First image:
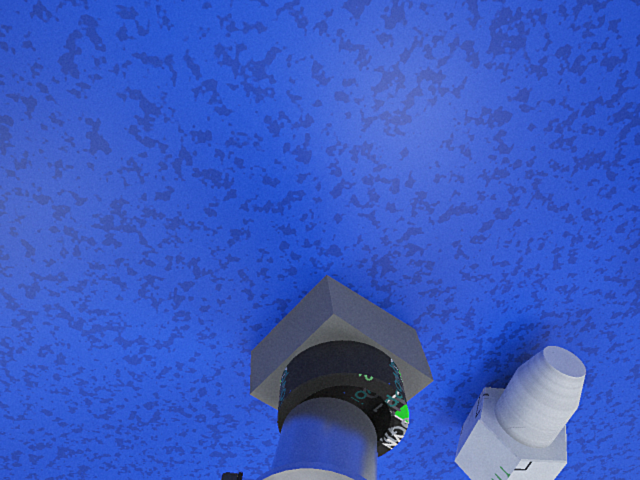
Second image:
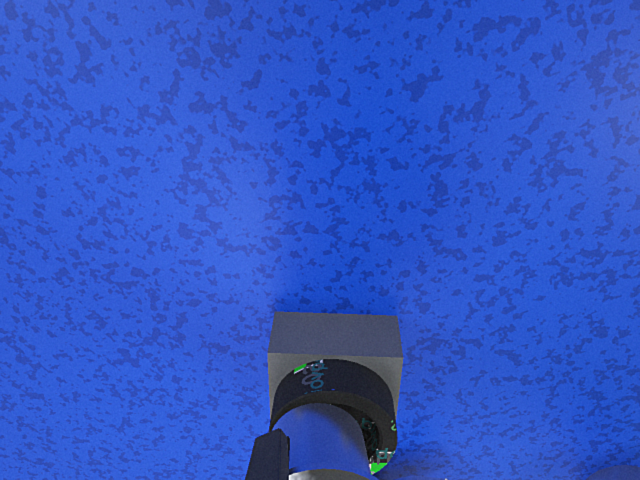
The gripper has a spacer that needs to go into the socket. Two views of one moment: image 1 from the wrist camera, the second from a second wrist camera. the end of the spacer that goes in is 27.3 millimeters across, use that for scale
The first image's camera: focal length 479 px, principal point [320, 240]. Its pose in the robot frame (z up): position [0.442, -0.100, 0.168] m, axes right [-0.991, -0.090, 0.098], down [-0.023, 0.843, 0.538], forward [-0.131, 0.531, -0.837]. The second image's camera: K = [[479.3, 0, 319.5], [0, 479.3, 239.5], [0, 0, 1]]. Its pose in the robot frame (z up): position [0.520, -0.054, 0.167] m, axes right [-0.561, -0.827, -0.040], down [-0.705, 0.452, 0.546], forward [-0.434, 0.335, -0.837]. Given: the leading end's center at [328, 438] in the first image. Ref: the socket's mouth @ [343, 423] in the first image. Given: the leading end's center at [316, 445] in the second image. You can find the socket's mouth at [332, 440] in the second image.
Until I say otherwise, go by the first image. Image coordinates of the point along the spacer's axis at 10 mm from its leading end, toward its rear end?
[325, 464]

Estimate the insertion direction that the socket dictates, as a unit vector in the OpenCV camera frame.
[-0.01, -0.48, 0.88]

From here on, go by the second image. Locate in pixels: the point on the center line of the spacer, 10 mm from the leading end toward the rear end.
[317, 470]

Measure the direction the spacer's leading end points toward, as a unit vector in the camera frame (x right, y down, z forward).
[-0.05, -0.24, 0.97]

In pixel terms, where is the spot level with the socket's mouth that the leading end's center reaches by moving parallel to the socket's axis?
[316, 436]

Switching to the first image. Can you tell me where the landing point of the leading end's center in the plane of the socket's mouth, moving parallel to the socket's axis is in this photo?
[328, 429]

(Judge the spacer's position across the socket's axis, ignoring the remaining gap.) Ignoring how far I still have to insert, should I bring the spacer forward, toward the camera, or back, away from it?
I should bring it forward.

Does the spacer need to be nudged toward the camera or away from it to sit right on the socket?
Toward it

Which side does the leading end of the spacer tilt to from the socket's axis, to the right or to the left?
right

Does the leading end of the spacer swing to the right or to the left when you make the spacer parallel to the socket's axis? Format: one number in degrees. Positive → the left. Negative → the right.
6

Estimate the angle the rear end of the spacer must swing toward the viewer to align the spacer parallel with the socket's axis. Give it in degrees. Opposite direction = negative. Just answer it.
-12

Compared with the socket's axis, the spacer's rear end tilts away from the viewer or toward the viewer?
toward
